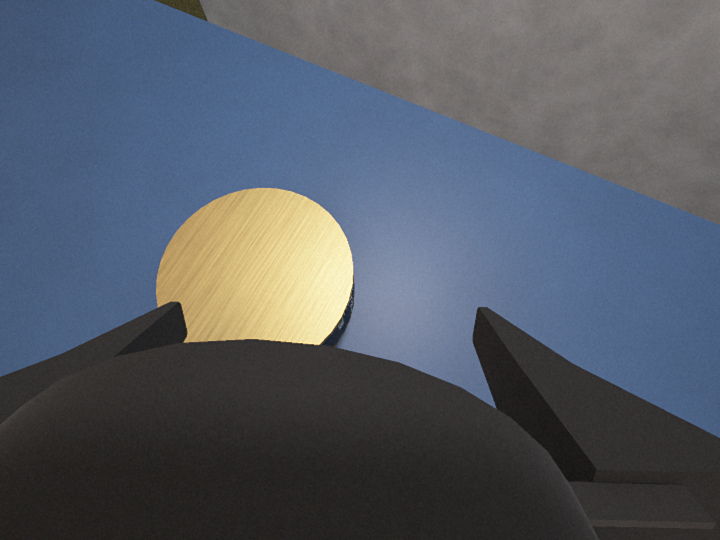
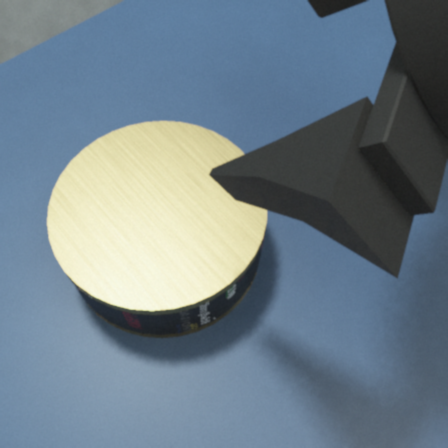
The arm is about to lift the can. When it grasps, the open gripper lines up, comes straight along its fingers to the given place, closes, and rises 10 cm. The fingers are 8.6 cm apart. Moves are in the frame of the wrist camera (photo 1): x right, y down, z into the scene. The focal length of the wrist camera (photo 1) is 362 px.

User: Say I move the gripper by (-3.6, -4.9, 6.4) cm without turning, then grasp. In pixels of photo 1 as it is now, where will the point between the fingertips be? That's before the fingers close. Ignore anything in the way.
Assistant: (263, 197)

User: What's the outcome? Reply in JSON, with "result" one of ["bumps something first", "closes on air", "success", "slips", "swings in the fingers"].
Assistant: {"result": "slips"}

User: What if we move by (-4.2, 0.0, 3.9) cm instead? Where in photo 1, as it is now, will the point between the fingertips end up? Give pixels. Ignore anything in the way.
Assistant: (233, 307)

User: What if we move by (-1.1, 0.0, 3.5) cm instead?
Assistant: (308, 308)
